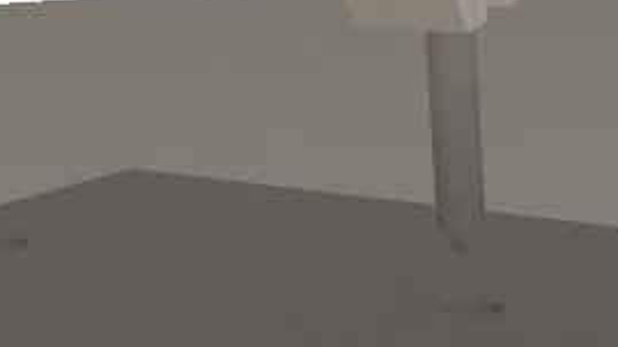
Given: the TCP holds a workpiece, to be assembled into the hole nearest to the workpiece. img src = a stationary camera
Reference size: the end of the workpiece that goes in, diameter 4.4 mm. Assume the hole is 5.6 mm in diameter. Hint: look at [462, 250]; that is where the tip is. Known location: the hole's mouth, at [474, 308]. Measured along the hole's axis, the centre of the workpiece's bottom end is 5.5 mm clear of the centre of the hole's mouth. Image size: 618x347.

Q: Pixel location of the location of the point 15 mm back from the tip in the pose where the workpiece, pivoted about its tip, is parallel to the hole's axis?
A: [463, 87]

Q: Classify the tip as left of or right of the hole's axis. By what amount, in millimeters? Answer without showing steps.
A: 1.1 mm left

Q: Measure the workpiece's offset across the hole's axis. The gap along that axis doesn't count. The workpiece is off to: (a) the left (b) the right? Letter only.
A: a

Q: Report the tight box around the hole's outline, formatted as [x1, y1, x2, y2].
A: [443, 301, 504, 315]

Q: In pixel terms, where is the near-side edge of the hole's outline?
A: [474, 315]

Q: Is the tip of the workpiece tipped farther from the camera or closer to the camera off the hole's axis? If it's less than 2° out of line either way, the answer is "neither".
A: Farther

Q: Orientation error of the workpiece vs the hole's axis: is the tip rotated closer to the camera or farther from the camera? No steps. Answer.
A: Farther

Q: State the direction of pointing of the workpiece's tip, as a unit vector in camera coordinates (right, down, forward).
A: [0.04, 0.95, 0.32]

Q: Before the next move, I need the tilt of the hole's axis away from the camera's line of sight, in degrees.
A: 76

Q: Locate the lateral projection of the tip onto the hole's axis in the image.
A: [474, 249]

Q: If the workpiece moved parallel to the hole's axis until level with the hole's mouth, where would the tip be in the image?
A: [462, 309]
